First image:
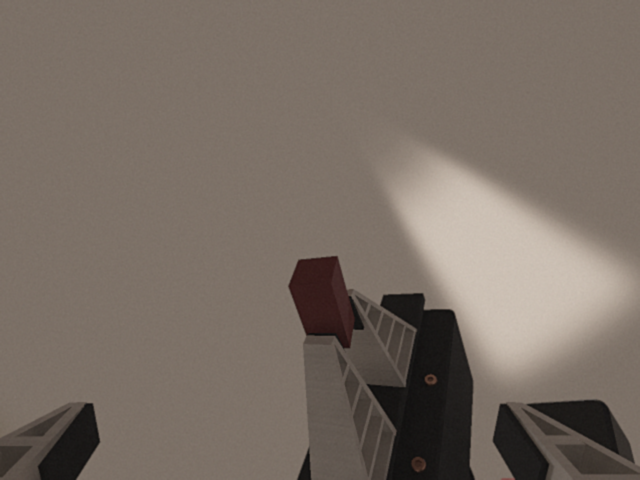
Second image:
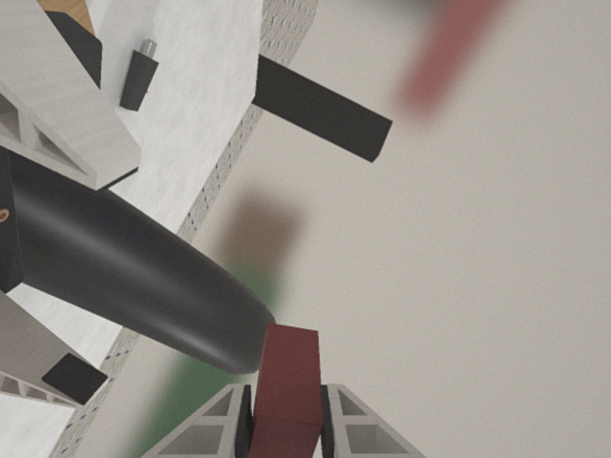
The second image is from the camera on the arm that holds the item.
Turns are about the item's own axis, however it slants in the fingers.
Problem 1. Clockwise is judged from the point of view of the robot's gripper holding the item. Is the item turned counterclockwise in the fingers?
No
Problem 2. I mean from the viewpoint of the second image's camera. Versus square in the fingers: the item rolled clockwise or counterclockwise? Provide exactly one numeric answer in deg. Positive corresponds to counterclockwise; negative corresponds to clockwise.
-10.2
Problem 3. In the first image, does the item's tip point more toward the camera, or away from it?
Toward
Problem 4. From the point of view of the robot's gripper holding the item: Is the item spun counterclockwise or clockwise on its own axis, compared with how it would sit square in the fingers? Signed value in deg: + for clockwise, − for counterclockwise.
10.2
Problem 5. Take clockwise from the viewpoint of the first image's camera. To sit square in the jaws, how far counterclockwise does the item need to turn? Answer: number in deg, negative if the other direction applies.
-10.2
